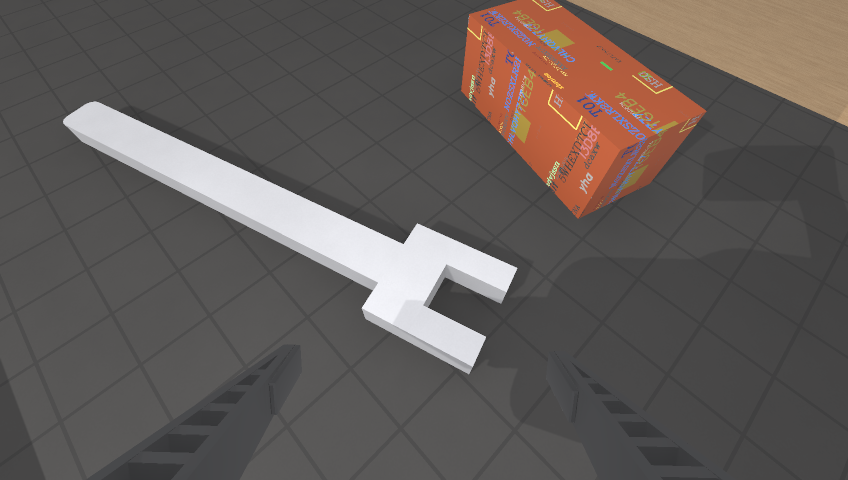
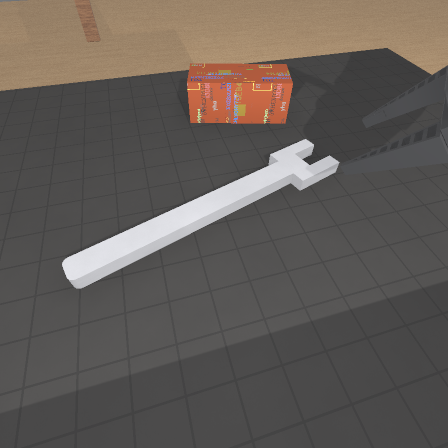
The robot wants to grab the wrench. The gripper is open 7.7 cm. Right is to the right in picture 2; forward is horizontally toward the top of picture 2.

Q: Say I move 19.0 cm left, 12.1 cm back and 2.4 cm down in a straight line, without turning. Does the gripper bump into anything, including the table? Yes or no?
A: No
